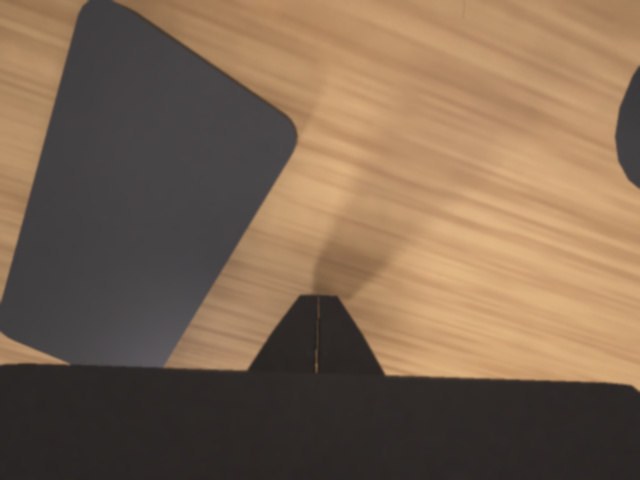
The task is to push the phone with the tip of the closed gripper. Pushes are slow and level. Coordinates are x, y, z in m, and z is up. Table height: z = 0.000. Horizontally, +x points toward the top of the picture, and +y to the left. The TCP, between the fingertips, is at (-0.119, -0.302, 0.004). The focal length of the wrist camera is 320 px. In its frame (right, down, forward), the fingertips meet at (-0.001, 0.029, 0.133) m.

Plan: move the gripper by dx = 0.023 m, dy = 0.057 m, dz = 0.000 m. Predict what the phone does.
It slides along with almost no turn.
